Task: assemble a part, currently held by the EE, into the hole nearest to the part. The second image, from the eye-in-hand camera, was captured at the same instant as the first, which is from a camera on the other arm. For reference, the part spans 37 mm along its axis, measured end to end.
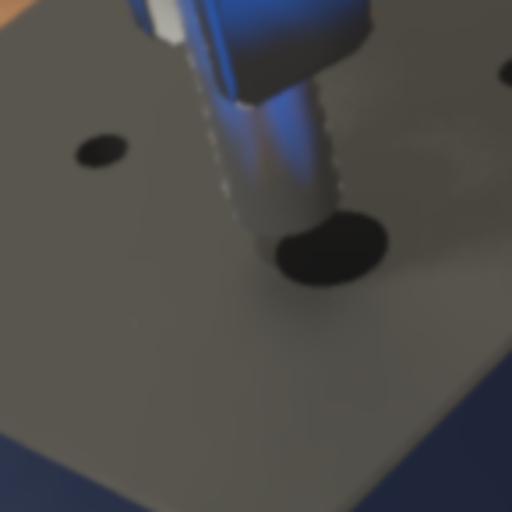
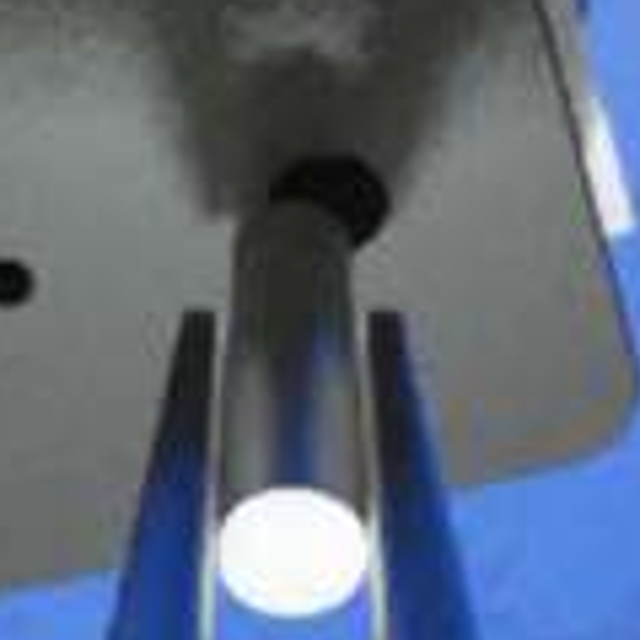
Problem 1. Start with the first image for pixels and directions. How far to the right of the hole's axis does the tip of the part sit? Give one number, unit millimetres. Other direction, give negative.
-3

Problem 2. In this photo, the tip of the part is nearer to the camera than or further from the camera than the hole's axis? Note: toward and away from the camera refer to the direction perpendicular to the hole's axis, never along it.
further

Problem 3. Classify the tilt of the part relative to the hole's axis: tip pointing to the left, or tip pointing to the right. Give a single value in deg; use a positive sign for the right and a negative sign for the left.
0

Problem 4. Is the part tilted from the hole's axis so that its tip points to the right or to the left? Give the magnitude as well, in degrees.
0°

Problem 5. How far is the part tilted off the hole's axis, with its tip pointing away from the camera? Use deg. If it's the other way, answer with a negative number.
0
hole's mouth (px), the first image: [331, 248]
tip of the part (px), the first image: [286, 199]
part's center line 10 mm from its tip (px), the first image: [266, 117]
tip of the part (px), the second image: [290, 254]
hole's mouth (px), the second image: [328, 204]
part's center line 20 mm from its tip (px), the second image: [291, 401]
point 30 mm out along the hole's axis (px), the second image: [336, 422]
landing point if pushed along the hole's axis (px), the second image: [290, 221]
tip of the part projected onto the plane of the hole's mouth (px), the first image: [297, 240]

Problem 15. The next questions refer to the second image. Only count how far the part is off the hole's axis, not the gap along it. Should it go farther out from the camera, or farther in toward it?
Farther in toward the camera, 2 mm.

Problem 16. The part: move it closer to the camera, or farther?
Closer
